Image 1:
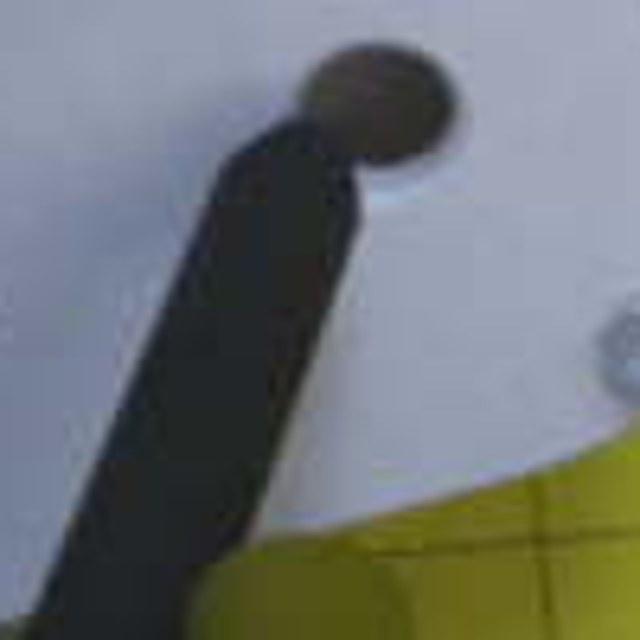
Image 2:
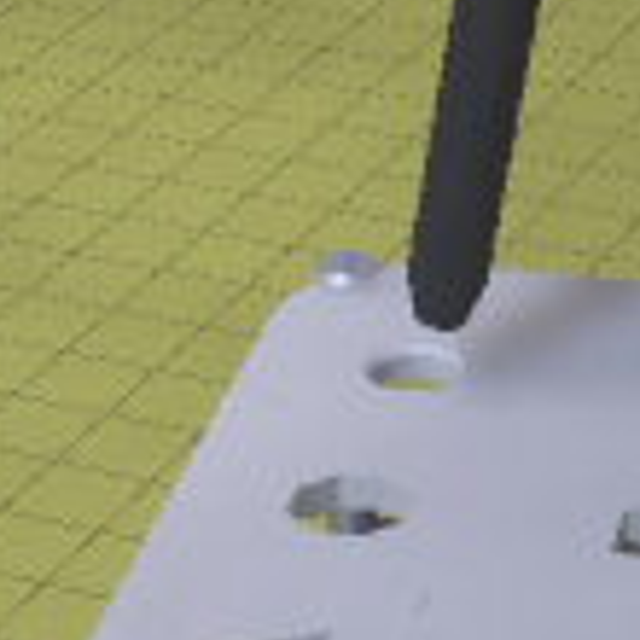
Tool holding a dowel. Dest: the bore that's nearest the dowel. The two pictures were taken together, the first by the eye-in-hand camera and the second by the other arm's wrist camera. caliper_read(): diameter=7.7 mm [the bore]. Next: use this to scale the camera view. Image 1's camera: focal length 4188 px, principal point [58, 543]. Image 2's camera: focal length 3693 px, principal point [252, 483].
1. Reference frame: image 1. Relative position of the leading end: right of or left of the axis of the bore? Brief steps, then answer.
Leading end at [304, 160], bore at [376, 126]
Gap along the axis ≈ 6.1 mm
Pushed straight in, it lands at [306, 102]
Its miss has a component of 70.4 px left
Scale that way ≈ 20.83 px/mm
Offset = 70.4 / 20.83 = 3.4 mm
Answer: Left
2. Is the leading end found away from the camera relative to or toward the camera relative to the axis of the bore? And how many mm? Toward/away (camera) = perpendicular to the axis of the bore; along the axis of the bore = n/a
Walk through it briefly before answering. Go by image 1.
Image 1: leading end at [304, 160], bore at [376, 126]
Image 2: leading end at [439, 317], bore at [414, 367]
Let g be the gap along the axis, d the offset away from image 1's camera, and s the offset to the right in image 1
s ≈ -3.4 mm
In image 1 it looks 1.6 mm out along the axis: 0.44 g + 0.9 d + 0.02 s = 1.6
In image 2 it looks 4.2 mm out along the axis: 0.89 g + 0.38 d + 0.24 s = 4.2
Solving: g = 6.1 mm, d = -1.1 mm
Answer: Toward, 1.1 mm
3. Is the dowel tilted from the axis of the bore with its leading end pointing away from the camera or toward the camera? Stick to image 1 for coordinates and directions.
Toward
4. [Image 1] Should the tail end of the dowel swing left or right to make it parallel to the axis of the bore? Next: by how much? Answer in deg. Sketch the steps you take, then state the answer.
Leading end at [304, 160]
30 mm back along its center line: [169, 506]
If it were straight, that would be at [293, 493]
The difference has a component of 123.8 px left
At about 24.46 px/mm, that's 123.8 / 24.46 = 5.1 mm
Its tail end leans asin(5.1 / 30) = 10° that way, so its leading end points right
Answer: Right, 10°
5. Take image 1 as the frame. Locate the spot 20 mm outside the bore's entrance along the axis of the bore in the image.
[376, 328]
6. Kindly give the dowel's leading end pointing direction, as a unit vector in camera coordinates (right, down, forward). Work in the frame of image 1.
[0.23, -0.55, 0.81]
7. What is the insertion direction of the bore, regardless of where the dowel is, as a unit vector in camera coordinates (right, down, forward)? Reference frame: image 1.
[0.06, -0.53, 0.85]
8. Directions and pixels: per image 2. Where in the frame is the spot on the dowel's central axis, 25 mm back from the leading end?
[487, 55]
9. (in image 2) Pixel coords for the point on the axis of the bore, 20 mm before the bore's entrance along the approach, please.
[412, 155]
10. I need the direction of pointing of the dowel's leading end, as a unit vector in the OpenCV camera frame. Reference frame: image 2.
[-0.13, 0.84, 0.53]
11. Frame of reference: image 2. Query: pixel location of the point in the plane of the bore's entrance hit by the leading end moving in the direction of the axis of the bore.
[440, 381]
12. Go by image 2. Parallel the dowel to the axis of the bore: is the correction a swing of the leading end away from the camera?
No
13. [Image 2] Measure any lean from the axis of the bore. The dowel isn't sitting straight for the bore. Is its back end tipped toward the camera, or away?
Toward
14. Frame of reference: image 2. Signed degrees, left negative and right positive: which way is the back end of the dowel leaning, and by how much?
+9°
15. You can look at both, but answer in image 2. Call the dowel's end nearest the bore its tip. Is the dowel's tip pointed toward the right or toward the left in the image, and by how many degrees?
Toward the left, 9°
